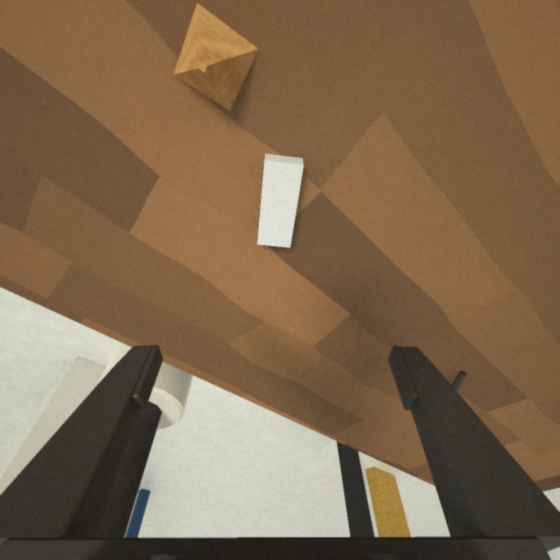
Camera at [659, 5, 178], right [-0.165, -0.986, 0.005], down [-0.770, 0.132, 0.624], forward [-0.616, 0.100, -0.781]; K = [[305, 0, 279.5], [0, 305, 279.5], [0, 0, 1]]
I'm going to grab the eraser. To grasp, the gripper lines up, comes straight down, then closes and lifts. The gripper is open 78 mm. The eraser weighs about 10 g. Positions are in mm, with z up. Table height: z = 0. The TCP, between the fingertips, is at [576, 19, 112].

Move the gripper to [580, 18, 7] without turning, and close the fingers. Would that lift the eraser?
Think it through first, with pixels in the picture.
Open fingertips: [212, 205] and [342, 206]
Their height above the table: 7 mm
Way in: clear.
The fingers overlap it by 5 mm from their tips.
Width at the pads: 21 mm
Once gripped, the pads press on it about 5° from head-on.
Weight: about 10 g
Center of mass: [278, 203], 1 mm horizontally from the middle of where it's gripped
The pads can hold that.
Answer: Yes
